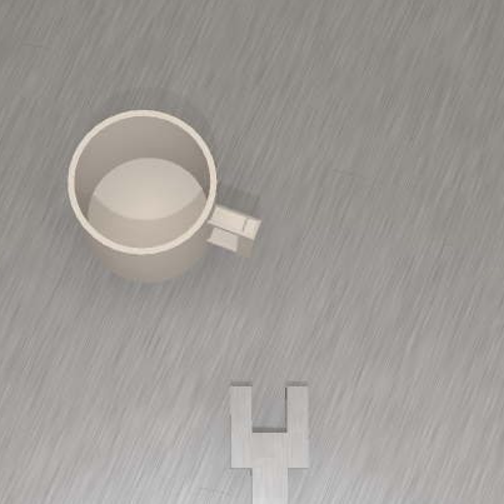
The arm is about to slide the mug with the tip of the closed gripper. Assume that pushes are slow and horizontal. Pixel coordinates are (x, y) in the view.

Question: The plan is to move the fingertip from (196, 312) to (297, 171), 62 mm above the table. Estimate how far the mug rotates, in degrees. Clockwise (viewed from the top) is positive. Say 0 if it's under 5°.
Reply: -26
